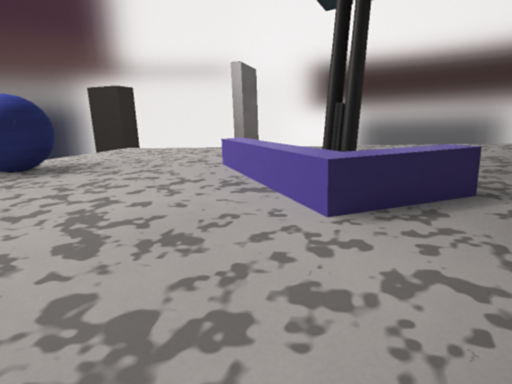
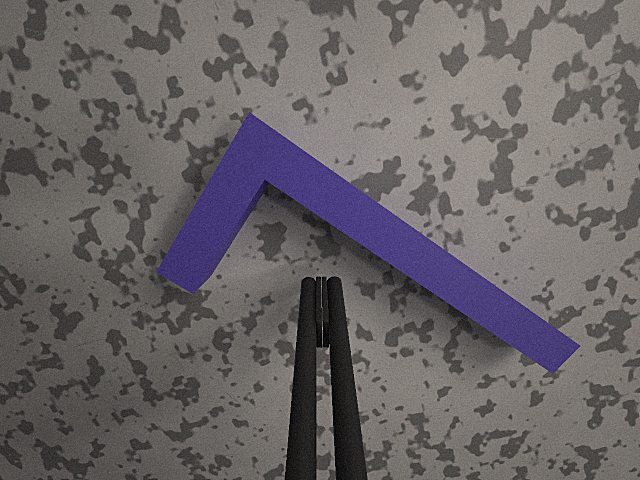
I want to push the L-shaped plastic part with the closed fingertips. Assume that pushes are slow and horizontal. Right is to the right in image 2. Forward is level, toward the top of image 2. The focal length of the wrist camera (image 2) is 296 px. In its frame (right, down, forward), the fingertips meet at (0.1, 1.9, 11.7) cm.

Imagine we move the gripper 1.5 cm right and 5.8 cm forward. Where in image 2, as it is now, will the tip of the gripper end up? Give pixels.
(365, 131)

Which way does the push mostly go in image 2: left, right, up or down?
up

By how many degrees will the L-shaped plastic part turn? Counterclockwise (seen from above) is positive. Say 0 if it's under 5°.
-19

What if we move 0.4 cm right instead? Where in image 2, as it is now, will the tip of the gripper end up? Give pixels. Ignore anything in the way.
(330, 288)
